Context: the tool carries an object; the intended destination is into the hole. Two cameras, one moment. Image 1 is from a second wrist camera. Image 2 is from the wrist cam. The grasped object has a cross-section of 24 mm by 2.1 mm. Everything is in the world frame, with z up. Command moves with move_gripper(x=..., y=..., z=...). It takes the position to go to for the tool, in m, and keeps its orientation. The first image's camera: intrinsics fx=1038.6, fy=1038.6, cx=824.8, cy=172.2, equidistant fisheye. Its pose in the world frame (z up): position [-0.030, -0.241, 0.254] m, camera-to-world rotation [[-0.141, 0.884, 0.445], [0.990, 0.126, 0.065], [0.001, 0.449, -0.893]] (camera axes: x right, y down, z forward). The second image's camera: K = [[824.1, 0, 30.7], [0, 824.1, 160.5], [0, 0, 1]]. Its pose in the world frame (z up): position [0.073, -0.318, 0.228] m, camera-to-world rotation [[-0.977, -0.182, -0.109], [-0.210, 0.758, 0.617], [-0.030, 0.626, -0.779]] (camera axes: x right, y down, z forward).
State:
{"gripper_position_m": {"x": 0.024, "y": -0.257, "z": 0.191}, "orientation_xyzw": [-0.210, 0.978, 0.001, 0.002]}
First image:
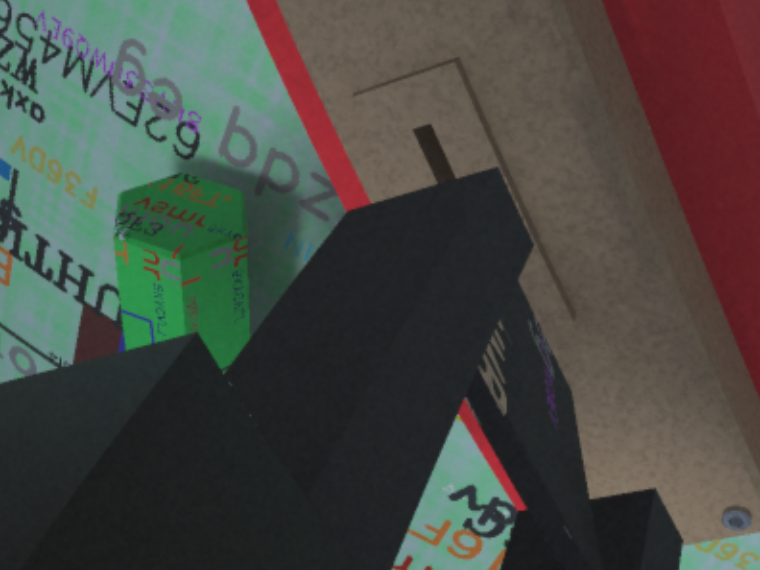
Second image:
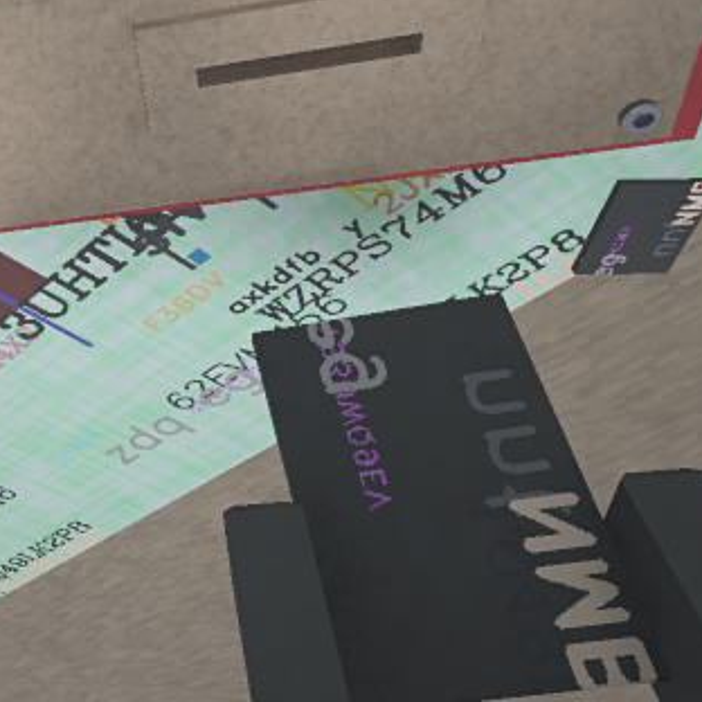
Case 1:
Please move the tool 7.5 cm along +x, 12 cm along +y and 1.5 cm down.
move_gripper(x=0.099, y=-0.137, z=0.176)
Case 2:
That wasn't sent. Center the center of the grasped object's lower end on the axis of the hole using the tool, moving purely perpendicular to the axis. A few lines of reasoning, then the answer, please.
Now at {"x": 0.024, "y": -0.257, "z": 0.191}
Move by {"x": 0.007, "y": -0.013, "z": 0.000}
x: 0.024 + 0.007 = 0.031
y: -0.257 - 0.013 = -0.270
z: 0.191 + 0.000 = 0.191
So: move_gripper(x=0.031, y=-0.270, z=0.191)
